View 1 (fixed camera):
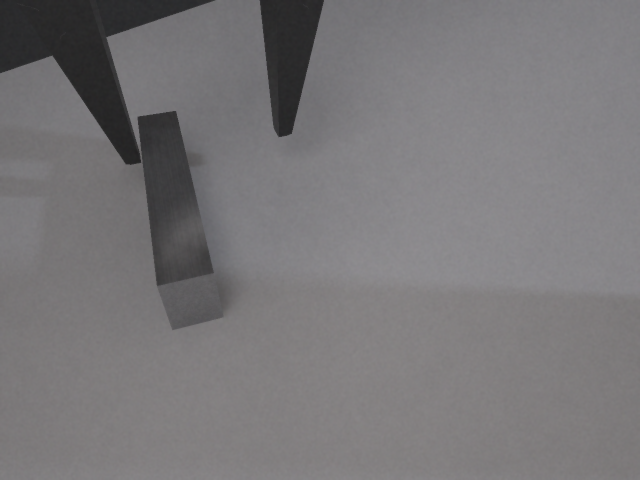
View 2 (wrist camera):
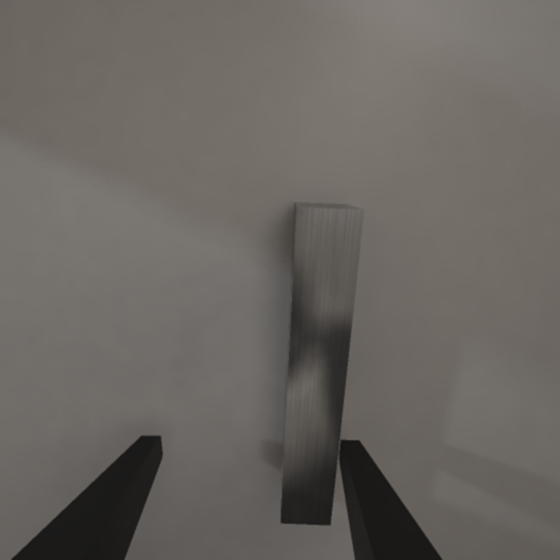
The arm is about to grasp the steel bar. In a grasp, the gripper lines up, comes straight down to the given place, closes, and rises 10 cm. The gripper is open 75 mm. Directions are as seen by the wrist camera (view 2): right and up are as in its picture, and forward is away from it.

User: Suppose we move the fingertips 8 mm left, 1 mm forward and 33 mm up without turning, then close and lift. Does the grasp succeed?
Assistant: No.
